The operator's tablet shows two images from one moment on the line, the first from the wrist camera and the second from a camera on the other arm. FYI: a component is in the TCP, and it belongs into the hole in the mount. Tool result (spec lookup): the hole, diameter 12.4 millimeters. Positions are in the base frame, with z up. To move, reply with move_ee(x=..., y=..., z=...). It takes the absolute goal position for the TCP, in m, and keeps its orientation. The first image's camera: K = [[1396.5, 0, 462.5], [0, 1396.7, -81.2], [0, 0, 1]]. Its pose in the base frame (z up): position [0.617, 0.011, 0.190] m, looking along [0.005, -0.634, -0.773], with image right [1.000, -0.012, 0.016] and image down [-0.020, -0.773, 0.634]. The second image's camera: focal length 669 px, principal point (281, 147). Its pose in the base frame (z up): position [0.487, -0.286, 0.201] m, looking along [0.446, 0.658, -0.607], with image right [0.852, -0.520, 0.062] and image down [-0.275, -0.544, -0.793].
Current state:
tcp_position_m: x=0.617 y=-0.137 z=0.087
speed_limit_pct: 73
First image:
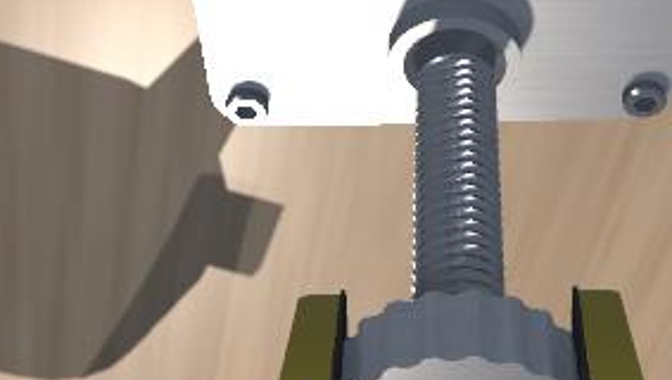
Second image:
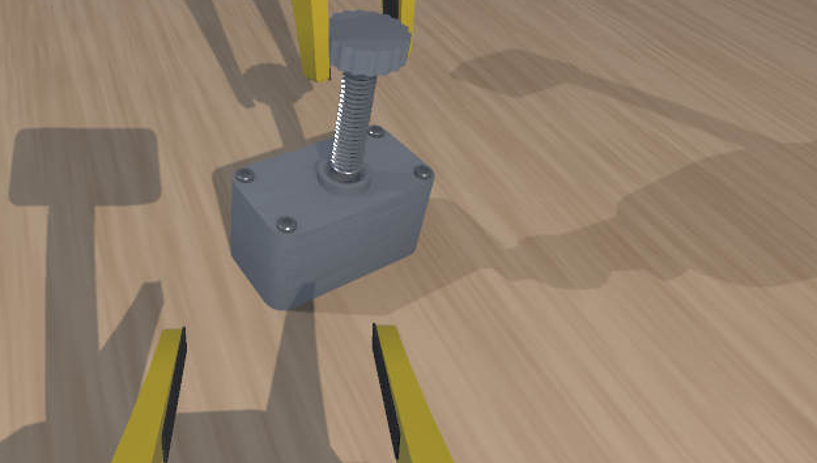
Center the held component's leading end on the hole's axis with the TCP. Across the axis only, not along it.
move_ee(x=0.617, y=-0.137, z=0.087)
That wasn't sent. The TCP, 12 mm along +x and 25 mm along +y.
move_ee(x=0.629, y=-0.112, z=0.087)
